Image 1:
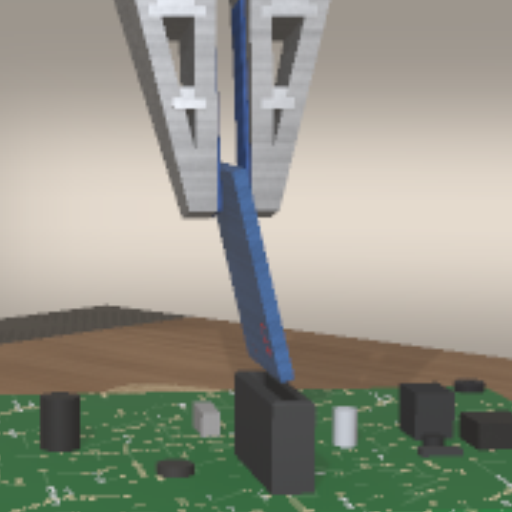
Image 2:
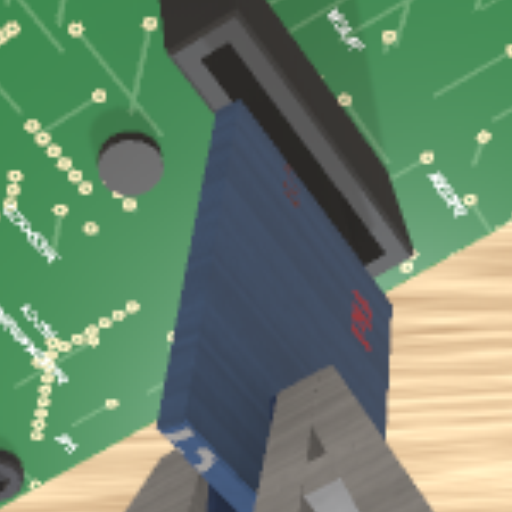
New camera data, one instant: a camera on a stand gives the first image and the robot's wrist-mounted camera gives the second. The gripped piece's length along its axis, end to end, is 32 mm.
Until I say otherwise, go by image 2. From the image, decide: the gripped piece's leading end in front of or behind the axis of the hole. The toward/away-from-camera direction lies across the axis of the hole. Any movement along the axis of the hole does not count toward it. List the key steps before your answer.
Image 2: leading end at [309, 210], hole at [298, 161]
Image 1: leading end at [270, 368], hole at [273, 385]
Let g be the gap along the axis, d the offset away from image 2's camera, and s the offset to the right in image 2
s ≈ -0.1 mm
In image 2 it looks 4.0 mm out along the axis: 0.54 g + 0.84 d = 4.0
In image 1 it looks 2.7 mm out along the axis: 0.98 g - 0.17 d - 0.02 s = 2.7
Solving: g = 3.2 mm, d = 2.7 mm
Final answer: behind
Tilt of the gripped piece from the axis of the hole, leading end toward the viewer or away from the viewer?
toward
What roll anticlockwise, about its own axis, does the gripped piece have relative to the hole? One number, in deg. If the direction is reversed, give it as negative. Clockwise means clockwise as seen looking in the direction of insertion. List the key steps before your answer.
Across its leading end, its midline runs from [297, 214] to [320, 205]
Matched to the hole, that would run from [297, 214] to [320, 205]
So it's rolled about 0°
Final answer: 0
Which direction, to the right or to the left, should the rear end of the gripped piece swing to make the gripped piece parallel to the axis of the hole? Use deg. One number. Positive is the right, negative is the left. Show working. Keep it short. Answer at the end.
Leading end at [309, 210]
10 mm back along its center line: [299, 298]
If it were straight, that would be at [327, 284]
The difference has a component of 30.3 px to the left
At about 13.46 px/mm, that's 30.3 / 13.46 = 2.3 mm
Its rear end leans asin(2.3 / 10) = 13° that way, so its leading end points to the right
Final answer: 13
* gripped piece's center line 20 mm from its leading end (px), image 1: [241, 242]
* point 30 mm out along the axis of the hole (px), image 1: [276, 192]
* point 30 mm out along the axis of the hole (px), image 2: [358, 407]
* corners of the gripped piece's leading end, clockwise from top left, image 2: [216, 108], [240, 97], [392, 302], [370, 310]
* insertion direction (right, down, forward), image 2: [-0.13, -0.60, 0.79]
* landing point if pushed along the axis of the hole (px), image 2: [303, 188]
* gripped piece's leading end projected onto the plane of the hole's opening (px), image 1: [270, 388]
